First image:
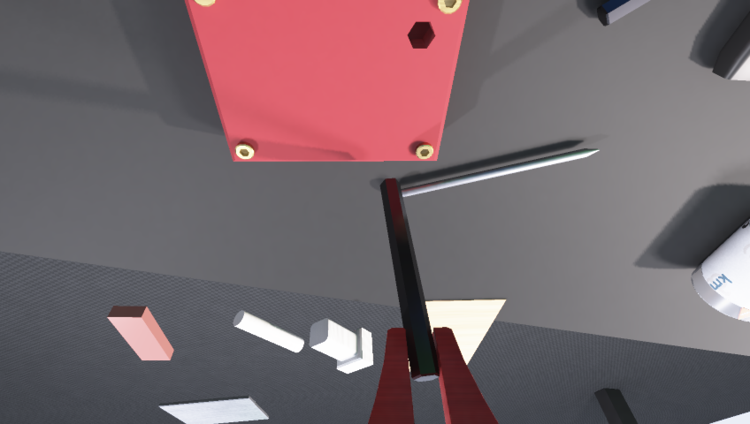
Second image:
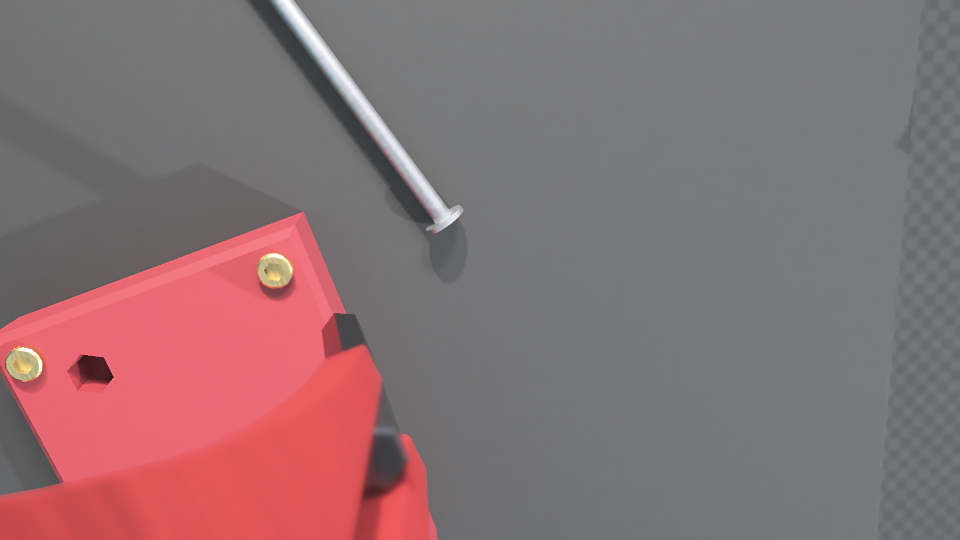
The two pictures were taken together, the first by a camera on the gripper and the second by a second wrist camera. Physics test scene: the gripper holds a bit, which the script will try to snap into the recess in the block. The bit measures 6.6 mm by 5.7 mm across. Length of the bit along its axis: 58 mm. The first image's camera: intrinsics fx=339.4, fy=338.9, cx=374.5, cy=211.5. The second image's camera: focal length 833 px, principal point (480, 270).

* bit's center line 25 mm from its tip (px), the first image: (402, 248)
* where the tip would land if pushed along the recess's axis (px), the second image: (345, 316)
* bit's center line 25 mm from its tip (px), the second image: (352, 369)
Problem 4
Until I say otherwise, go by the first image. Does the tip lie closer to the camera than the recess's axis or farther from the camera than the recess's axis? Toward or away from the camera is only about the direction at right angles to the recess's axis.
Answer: farther
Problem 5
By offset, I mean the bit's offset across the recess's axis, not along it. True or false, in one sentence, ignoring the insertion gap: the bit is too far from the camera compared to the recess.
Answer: True, it is too far from the camera.
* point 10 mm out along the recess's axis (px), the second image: (67, 397)
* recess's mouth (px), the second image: (90, 374)
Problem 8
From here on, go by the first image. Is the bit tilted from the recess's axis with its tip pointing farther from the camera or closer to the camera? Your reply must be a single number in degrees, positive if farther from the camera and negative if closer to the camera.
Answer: -8.5
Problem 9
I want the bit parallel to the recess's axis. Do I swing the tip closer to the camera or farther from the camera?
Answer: farther
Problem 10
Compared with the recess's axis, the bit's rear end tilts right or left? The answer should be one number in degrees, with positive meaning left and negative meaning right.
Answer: -0.8
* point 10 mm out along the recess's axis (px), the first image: (428, 48)
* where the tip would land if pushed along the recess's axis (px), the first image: (387, 168)
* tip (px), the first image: (389, 183)
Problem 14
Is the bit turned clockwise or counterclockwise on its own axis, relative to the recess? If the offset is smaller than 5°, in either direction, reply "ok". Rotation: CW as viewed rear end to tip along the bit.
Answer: ok
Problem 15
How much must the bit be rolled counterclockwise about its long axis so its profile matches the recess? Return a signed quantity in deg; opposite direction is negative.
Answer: -2.8
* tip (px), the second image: (342, 330)
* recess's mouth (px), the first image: (421, 35)
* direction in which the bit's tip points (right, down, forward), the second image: [-0.21, -0.13, 0.97]
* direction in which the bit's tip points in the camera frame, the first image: [-0.11, -0.78, 0.61]
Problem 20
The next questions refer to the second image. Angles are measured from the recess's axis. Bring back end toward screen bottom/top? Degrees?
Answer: Toward screen bottom, 5.8°
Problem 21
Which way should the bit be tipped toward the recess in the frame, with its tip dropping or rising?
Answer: rising
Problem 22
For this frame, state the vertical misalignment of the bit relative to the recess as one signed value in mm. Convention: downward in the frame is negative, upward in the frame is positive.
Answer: +8.7 mm
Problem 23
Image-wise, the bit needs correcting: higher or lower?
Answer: Lower
